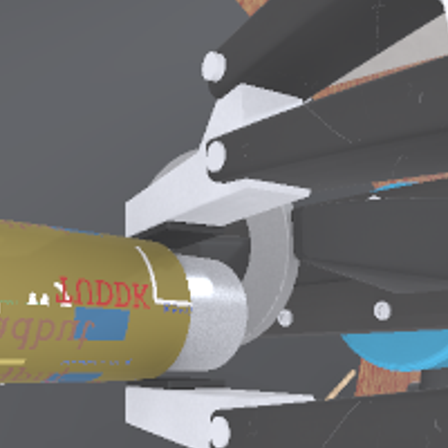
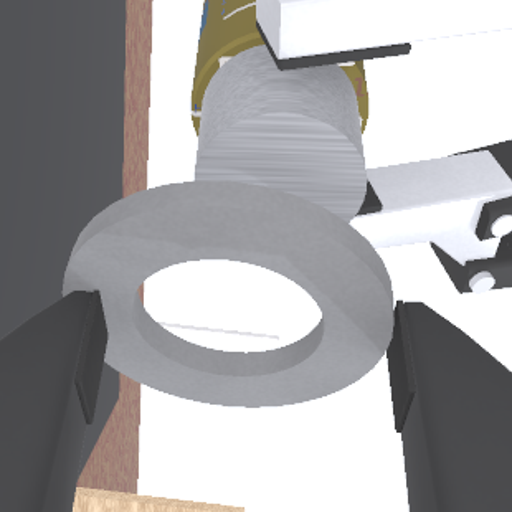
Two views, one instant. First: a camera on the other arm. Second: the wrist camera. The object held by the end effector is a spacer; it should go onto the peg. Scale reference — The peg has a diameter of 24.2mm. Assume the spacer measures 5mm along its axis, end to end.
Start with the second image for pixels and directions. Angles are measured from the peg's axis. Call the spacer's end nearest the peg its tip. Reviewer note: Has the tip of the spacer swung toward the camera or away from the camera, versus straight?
The tip has swung 4° toward the camera.
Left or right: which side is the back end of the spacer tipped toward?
Left
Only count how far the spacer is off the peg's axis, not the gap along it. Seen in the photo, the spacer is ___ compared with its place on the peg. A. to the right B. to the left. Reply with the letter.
B
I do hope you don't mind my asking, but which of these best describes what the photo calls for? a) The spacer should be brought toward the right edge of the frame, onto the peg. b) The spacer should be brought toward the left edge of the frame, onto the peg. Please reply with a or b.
a
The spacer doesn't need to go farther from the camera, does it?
No, it doesn't.
